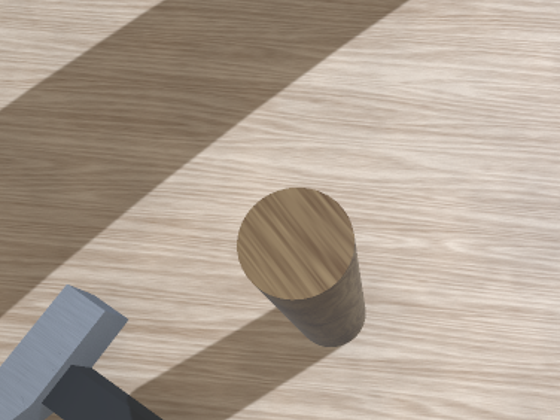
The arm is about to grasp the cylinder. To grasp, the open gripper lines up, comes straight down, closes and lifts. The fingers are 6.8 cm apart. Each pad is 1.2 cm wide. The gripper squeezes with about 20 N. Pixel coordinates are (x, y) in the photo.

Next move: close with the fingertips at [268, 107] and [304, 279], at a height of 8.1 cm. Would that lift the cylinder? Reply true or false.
false
